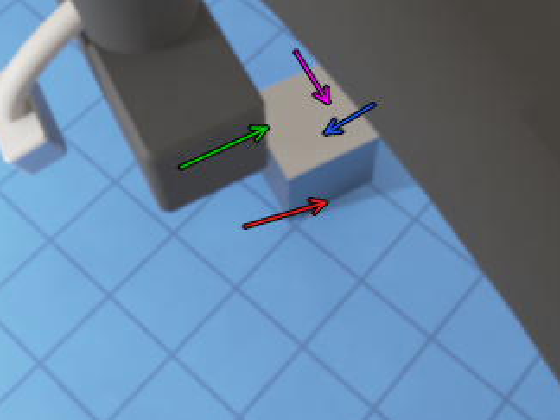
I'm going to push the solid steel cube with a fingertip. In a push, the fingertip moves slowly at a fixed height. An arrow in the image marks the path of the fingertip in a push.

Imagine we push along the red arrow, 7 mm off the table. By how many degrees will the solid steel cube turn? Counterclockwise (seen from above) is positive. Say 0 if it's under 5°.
20
